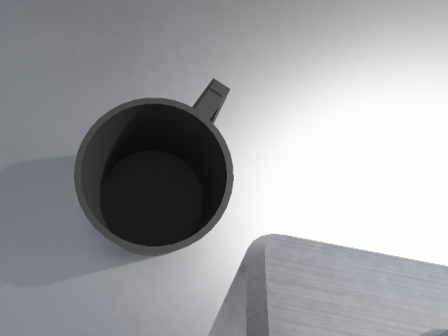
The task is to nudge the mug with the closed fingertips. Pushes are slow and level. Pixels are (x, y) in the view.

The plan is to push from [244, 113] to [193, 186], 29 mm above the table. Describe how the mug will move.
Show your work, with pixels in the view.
In the view, it goes mostly down.
The center of mass is at [157, 183].
The push's line passes right of the center of mass.
Pushing down, right of the center of mass, turns it clockwise.
Answer: It slides, and turns clockwise by about 20° (seen from above).
